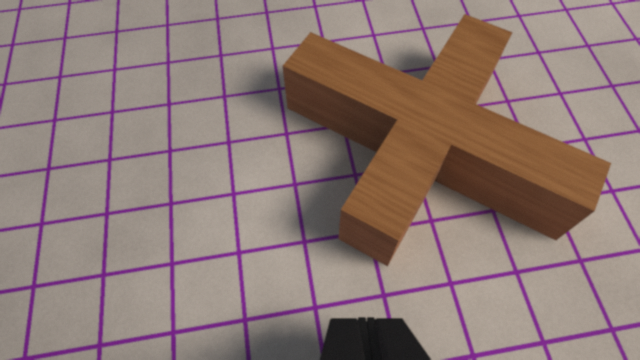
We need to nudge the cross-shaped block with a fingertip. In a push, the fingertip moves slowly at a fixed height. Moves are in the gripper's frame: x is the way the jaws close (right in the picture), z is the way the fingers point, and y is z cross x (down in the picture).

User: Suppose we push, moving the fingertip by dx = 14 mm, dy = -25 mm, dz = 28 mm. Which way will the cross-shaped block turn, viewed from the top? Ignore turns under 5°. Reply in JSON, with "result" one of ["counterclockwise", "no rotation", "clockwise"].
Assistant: {"result": "no rotation"}
